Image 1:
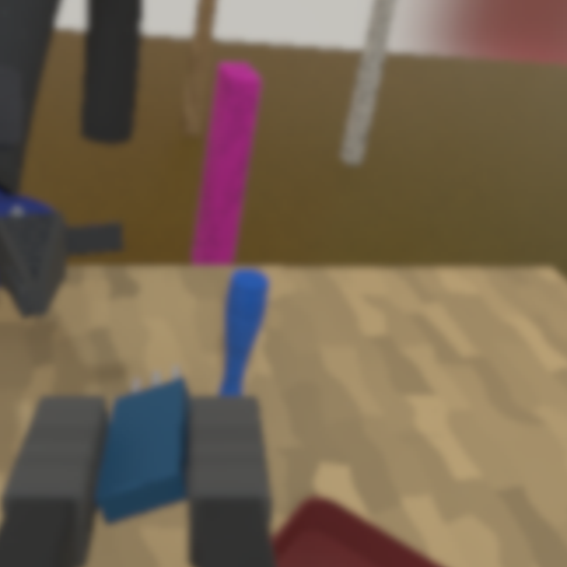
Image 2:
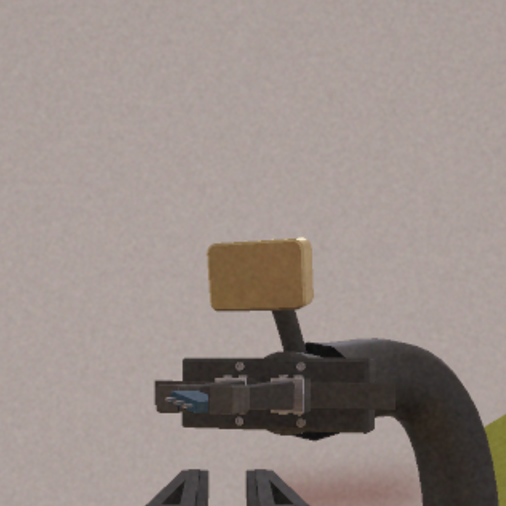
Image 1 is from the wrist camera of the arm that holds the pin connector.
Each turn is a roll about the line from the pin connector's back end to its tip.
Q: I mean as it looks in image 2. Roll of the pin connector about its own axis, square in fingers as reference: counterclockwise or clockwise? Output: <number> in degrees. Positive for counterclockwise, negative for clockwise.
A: -20
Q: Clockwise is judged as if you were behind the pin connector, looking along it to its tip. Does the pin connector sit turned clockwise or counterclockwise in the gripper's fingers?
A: counterclockwise
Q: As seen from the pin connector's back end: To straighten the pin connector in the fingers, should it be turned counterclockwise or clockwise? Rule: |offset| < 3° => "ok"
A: clockwise
